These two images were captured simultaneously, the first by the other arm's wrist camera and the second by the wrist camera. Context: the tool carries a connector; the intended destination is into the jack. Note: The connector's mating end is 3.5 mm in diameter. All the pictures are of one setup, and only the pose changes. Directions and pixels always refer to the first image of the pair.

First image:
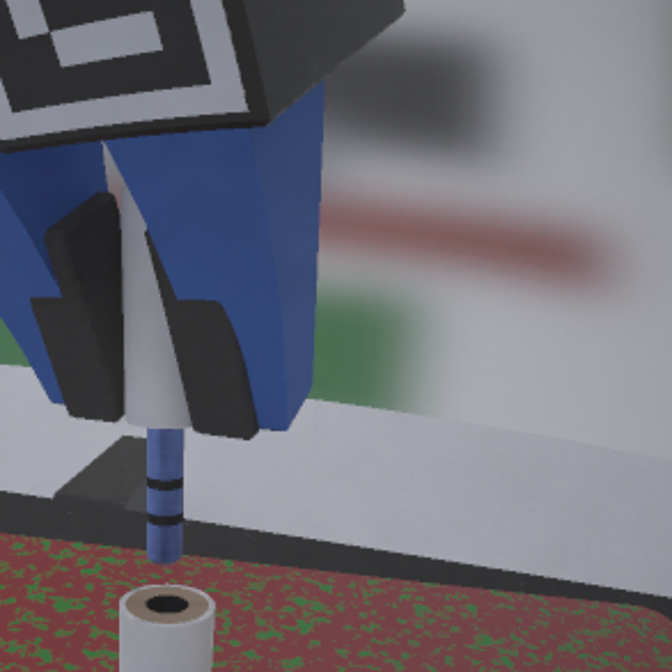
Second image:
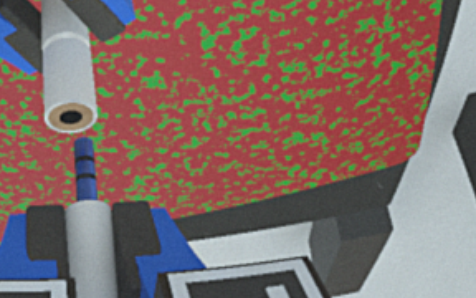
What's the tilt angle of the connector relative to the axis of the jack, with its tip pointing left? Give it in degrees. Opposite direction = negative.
0

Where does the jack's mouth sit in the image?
(167, 604)

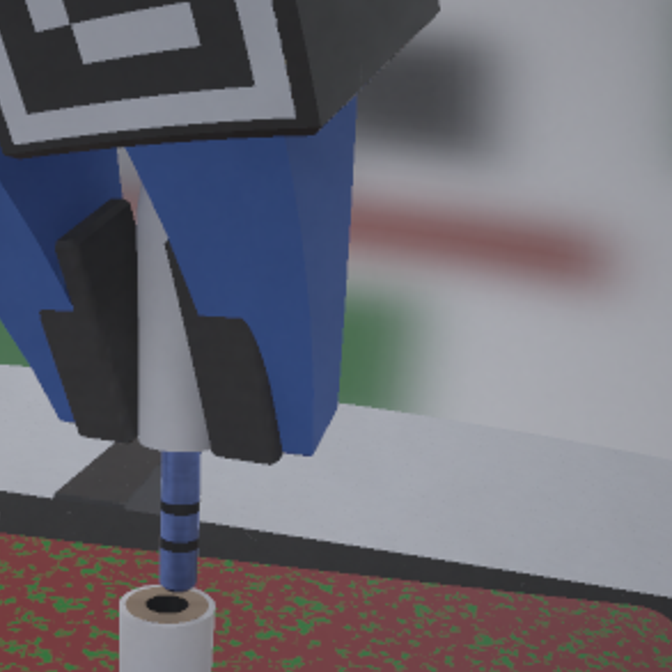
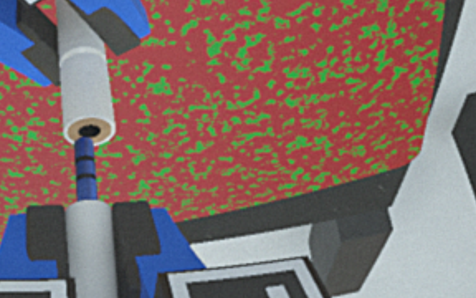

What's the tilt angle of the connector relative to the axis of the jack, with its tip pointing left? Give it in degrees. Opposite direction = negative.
0

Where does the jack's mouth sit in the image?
(167, 604)
